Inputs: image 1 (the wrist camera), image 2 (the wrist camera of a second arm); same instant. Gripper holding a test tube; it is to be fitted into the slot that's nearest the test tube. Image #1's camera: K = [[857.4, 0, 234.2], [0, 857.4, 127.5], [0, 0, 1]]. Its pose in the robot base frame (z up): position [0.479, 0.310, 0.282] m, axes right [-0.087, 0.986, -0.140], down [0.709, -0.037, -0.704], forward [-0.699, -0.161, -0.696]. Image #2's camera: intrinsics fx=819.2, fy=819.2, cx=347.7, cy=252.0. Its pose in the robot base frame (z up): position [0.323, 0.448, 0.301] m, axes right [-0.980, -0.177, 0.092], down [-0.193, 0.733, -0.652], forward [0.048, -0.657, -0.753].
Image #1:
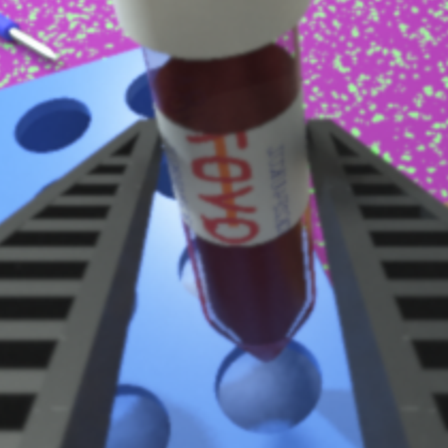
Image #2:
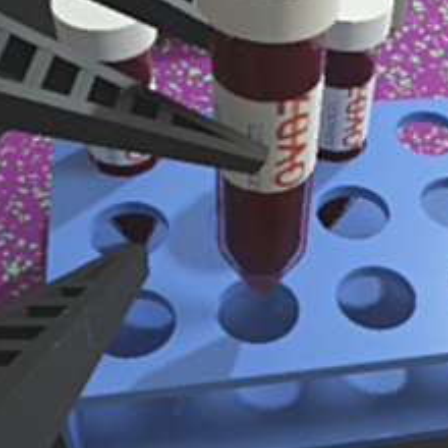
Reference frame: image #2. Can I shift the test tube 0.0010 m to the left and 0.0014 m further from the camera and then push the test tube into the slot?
No. Swing the test tube's top 2° further from the camera, pivoting on its tip. Then make that move, and slide it straight in.
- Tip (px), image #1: [266, 350]
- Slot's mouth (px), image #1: [268, 382]
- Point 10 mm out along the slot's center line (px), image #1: [263, 363]
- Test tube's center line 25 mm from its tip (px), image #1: [258, 294]
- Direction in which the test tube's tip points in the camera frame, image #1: [0.10, 0.71, 0.69]
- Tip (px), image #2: [261, 287]
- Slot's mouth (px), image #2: [257, 309]
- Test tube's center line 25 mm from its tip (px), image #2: [262, 239]
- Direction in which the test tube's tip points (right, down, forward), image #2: [-0.10, 0.62, 0.78]
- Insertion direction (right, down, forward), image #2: [-0.09, 0.65, 0.75]
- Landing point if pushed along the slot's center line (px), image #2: [260, 312]
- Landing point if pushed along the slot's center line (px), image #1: [272, 377]

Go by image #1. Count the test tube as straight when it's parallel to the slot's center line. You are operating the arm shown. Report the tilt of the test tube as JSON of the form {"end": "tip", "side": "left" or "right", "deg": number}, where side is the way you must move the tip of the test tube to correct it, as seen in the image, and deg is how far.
{"end": "tip", "side": "right", "deg": 2}

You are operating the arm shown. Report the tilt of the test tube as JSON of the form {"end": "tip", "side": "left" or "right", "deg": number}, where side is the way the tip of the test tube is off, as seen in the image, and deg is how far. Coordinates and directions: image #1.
{"end": "tip", "side": "left", "deg": 2}
